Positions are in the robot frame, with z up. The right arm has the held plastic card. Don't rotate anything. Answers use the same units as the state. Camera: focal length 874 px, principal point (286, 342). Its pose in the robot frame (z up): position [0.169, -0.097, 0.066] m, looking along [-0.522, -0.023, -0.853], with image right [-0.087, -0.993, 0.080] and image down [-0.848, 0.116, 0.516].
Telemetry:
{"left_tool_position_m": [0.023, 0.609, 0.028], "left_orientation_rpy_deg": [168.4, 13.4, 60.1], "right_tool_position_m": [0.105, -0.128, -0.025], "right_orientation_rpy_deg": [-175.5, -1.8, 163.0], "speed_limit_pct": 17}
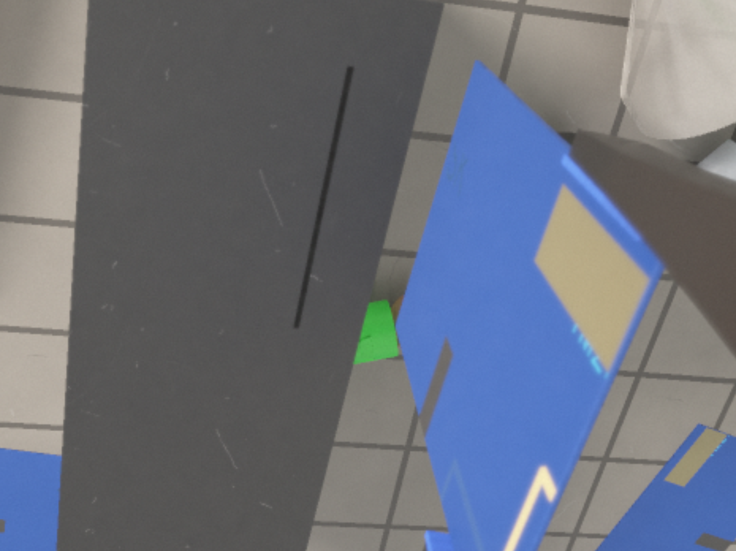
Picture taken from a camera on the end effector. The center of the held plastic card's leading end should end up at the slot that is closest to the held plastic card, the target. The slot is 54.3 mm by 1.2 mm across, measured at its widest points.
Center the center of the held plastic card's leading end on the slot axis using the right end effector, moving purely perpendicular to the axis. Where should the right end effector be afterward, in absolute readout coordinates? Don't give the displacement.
[0.105, -0.107, -0.025]
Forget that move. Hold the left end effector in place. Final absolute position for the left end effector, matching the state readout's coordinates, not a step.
[0.023, 0.609, 0.028]
